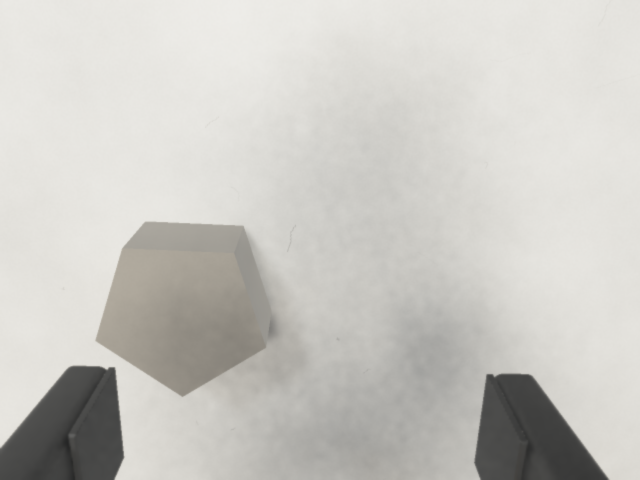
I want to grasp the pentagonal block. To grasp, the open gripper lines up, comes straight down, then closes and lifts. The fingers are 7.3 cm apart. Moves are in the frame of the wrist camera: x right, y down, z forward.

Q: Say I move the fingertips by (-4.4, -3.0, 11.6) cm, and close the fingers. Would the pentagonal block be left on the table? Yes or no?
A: No

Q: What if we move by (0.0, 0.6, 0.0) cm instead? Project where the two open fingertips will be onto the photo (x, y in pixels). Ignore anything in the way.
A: (120, 444) and (479, 450)

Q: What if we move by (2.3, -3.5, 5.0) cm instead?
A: (260, 240) and (513, 246)
